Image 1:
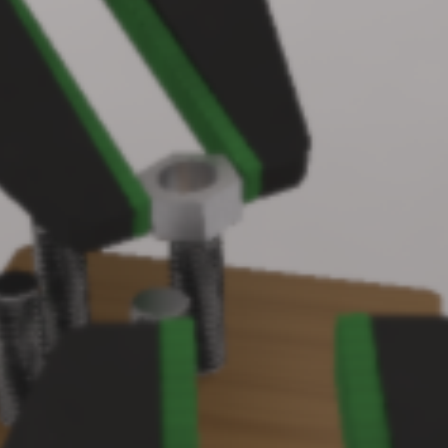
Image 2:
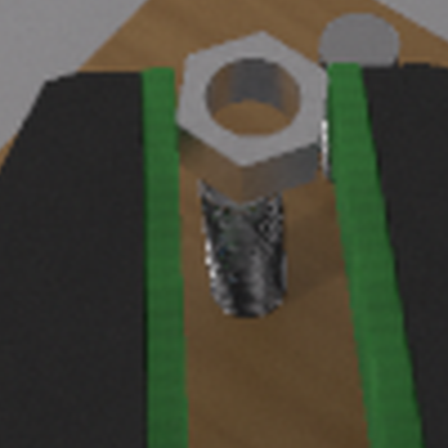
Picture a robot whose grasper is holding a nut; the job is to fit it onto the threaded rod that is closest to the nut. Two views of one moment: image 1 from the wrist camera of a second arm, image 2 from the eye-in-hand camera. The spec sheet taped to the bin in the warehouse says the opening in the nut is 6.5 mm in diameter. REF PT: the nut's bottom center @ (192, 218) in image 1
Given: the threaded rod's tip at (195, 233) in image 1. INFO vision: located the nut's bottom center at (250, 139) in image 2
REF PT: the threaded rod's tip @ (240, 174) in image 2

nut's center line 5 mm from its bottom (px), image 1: (187, 177)
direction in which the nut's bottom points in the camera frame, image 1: [0.09, 0.79, 0.60]
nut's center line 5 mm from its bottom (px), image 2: (253, 98)
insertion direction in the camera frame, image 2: [0.07, 0.54, 0.84]
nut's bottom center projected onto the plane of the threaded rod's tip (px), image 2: (251, 160)
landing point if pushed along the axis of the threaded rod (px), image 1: (192, 240)

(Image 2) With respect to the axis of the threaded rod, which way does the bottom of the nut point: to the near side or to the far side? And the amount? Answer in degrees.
near side, 1°

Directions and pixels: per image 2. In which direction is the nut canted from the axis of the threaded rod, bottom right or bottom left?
left

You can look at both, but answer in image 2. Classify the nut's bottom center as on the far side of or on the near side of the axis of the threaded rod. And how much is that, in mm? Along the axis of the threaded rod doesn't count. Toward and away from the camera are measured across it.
far side, 1.1 mm

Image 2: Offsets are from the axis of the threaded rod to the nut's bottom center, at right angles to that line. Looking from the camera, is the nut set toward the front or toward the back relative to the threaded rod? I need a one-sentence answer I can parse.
It is set toward the back.

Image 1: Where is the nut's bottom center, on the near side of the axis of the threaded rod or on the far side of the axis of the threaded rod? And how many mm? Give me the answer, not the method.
near side, 1.4 mm
